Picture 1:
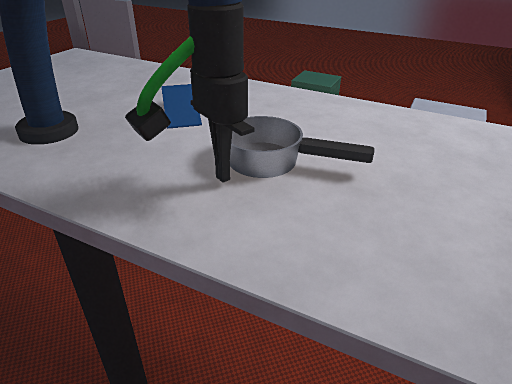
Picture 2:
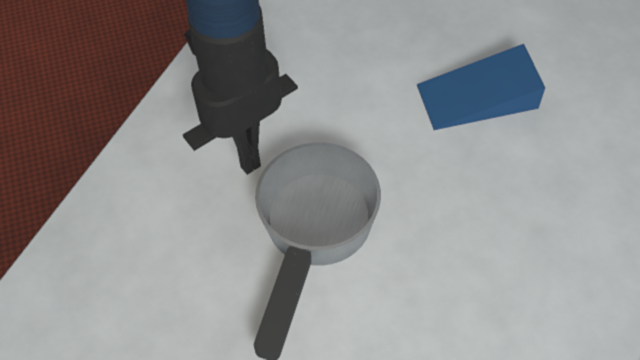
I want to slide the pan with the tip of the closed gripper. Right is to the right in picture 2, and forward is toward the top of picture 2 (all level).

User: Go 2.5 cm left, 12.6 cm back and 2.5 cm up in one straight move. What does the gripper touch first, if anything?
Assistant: Nothing
